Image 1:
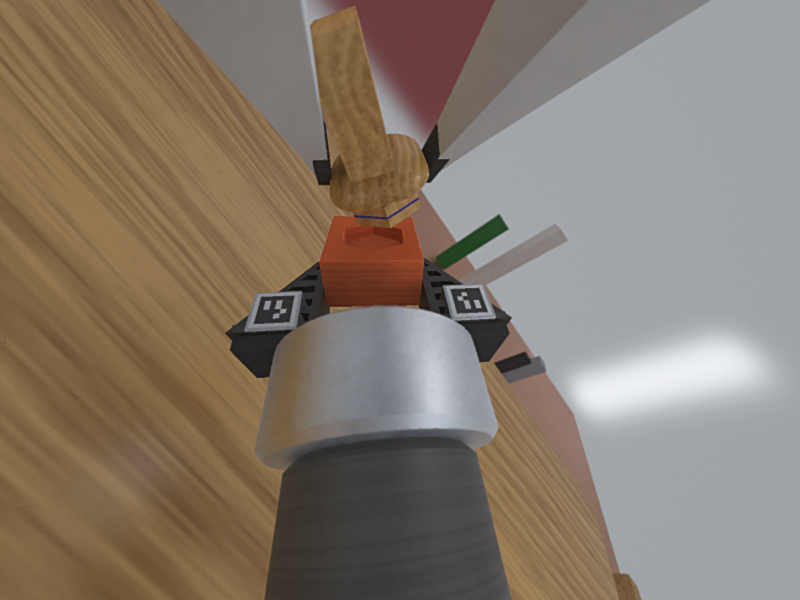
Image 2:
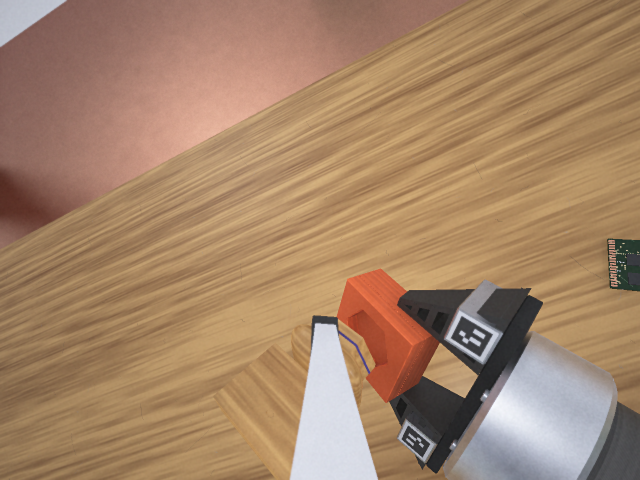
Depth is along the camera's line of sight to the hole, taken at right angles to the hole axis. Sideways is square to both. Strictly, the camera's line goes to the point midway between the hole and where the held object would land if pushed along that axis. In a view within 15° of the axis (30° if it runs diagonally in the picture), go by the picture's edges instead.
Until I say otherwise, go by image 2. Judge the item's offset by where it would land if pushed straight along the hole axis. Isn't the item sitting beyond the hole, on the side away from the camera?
No
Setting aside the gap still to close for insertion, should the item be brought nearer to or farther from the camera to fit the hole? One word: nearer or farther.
farther
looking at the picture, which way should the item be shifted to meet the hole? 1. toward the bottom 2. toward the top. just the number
1
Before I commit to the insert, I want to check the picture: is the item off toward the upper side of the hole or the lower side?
It's off toward the upper side in the picture.
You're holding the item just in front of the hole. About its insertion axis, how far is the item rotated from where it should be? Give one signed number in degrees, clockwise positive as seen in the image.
-1.6°
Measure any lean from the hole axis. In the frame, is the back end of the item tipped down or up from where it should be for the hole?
down
